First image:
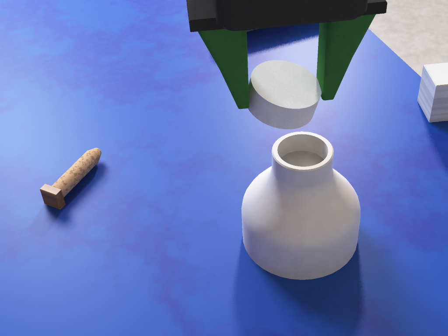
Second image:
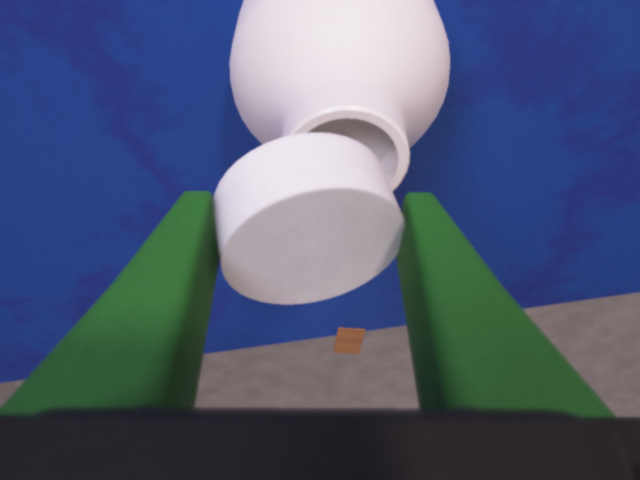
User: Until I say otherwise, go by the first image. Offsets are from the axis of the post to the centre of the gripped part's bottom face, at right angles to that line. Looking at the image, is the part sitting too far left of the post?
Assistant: Yes
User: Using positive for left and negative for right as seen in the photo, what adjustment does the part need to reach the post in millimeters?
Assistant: -12.6 mm
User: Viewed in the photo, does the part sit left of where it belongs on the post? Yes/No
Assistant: Yes
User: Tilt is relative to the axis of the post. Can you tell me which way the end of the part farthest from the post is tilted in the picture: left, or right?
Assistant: Right
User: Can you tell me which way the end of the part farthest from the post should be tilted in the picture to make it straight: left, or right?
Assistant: Left
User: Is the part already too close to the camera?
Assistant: No
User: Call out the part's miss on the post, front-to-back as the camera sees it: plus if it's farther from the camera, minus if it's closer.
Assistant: +6.9 mm
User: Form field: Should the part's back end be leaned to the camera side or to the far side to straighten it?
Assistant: The back end should be leaned 5° to the far side.
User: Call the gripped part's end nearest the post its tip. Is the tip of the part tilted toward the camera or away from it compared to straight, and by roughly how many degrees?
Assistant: Away from the camera, 5°
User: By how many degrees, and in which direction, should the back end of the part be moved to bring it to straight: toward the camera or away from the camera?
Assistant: 5°, away from the camera
